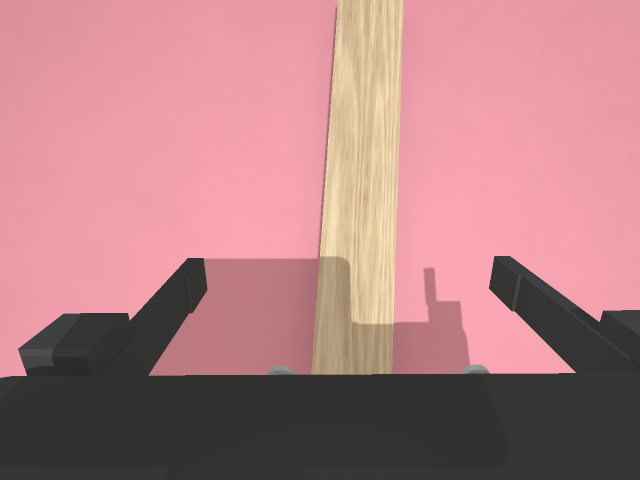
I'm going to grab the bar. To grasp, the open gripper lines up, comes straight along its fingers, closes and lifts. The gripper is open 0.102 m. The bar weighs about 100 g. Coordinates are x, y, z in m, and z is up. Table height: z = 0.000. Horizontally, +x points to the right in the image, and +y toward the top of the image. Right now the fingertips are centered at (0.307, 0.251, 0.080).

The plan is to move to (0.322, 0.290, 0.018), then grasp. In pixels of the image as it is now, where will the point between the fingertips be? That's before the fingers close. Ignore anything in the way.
(365, 213)

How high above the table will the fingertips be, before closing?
0.018 m

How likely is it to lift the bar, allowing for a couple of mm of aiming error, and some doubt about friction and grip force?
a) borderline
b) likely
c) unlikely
a
